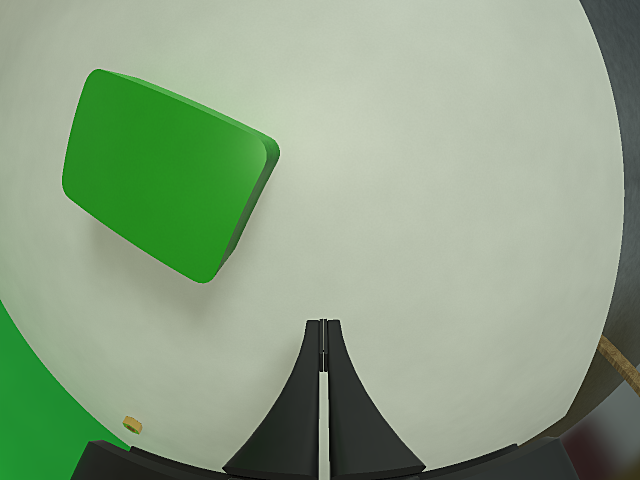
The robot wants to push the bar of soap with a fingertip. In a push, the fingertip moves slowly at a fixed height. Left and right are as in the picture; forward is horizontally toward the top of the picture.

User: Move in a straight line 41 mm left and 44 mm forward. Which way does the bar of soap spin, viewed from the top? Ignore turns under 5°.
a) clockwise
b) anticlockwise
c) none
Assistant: c

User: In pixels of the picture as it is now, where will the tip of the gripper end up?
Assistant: (212, 230)

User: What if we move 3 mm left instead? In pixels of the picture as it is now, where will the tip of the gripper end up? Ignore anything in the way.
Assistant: (316, 328)

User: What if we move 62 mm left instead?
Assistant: (188, 320)

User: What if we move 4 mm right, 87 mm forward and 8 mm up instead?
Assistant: (338, 101)

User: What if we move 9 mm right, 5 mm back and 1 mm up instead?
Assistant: (344, 338)
